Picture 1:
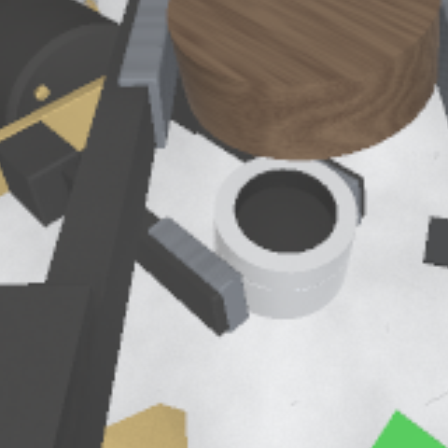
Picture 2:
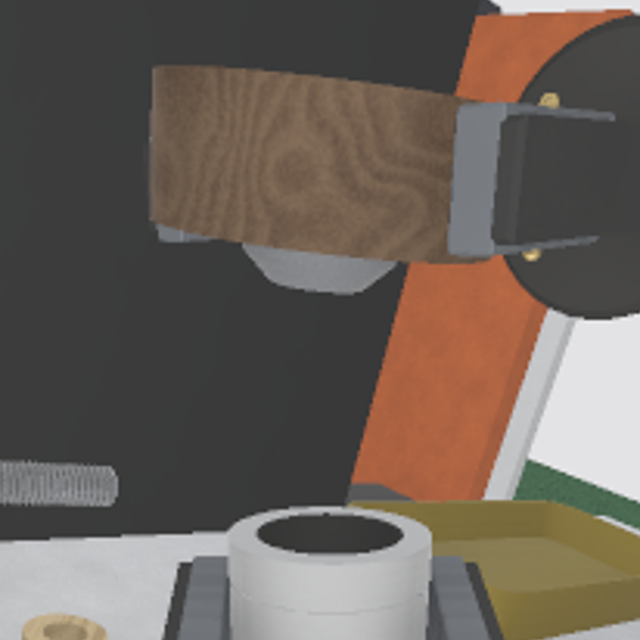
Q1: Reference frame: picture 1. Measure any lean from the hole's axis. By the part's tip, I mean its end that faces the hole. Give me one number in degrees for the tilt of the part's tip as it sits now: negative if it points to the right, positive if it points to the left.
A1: -10°
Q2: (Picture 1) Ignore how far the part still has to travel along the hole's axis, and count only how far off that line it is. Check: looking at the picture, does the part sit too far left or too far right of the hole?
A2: Too far right
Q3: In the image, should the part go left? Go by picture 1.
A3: Yes
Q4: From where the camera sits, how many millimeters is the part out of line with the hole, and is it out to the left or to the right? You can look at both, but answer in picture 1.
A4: 3 mm, to the right
